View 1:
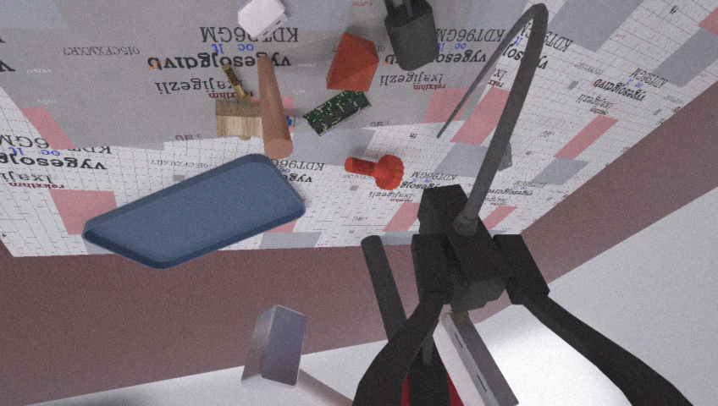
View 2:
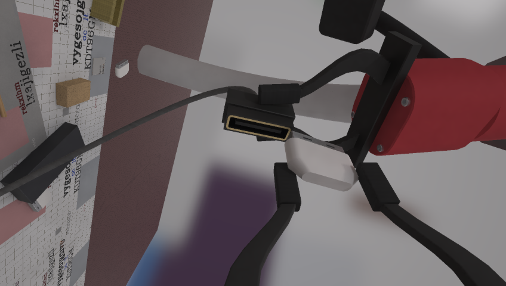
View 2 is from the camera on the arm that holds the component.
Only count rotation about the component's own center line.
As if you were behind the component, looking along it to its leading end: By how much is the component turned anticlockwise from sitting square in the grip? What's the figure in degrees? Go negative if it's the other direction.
-21
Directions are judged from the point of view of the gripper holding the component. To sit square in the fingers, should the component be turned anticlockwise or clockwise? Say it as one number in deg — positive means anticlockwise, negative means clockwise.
21
